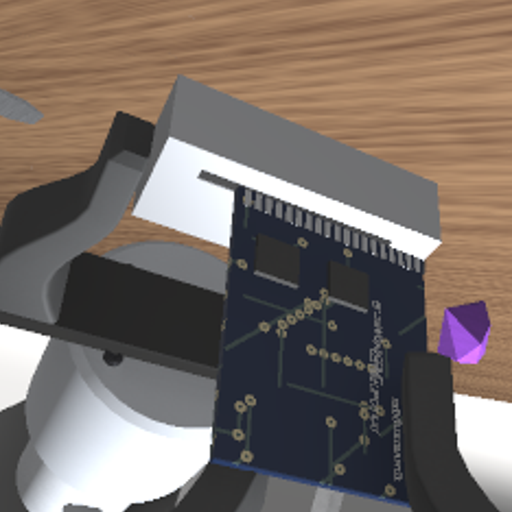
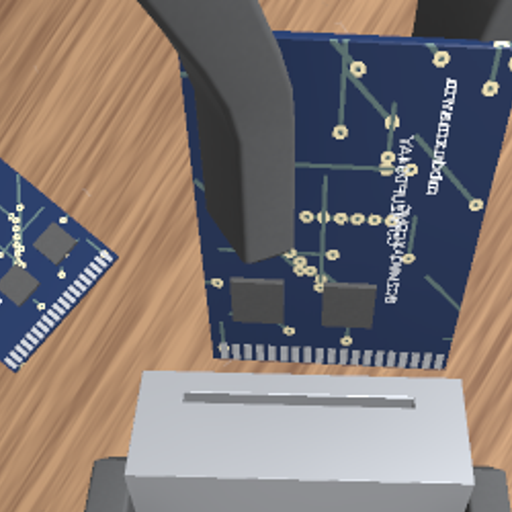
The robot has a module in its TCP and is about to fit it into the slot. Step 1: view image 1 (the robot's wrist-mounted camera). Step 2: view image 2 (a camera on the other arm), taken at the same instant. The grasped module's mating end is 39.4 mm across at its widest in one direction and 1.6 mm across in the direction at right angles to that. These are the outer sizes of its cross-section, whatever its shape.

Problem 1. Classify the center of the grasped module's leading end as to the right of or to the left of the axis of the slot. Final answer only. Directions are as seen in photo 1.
Right
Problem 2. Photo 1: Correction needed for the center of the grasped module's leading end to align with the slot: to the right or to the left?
Left
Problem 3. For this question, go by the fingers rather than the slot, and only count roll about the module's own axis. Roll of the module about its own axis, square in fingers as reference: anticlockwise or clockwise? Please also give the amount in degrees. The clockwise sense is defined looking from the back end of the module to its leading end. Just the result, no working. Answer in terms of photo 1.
Clockwise, 30.0°
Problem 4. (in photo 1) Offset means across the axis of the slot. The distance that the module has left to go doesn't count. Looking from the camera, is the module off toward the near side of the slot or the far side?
Near side
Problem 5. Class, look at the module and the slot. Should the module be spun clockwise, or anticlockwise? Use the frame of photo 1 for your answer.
anticlockwise
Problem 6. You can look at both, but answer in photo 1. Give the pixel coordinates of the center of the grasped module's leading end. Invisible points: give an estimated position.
(333, 225)
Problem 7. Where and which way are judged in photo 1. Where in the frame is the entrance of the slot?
(299, 211)
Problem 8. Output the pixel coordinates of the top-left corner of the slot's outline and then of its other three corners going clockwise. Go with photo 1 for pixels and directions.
(202, 170), (391, 241), (386, 247), (197, 178)
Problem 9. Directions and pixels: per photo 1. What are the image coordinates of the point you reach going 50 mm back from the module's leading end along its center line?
(331, 471)
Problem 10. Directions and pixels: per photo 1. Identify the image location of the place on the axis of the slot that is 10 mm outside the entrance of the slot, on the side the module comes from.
(298, 252)
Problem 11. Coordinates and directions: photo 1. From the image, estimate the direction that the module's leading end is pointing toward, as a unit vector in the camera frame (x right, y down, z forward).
[-0.01, -0.87, 0.50]
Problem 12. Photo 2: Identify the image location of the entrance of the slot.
(298, 399)
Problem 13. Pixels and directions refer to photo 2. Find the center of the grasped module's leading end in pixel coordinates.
(329, 361)
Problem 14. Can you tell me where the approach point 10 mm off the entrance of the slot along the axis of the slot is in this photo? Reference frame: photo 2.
(299, 359)
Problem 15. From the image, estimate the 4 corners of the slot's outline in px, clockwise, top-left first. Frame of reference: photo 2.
(183, 391), (413, 397), (414, 407), (182, 401)
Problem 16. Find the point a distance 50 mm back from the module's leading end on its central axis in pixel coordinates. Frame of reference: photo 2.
(349, 62)
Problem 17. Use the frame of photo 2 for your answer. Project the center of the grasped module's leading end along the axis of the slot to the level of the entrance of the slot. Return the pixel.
(327, 380)
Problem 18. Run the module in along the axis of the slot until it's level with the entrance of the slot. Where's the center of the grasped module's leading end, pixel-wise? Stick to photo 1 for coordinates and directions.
(334, 206)
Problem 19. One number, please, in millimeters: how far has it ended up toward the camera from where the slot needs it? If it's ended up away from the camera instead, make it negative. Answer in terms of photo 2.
-4.6 mm
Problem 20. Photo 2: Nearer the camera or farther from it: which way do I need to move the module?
Nearer the camera.
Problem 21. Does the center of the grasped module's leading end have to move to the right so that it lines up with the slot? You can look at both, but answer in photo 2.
No
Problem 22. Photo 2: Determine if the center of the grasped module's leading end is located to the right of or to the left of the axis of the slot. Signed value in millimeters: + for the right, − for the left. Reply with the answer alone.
4.9
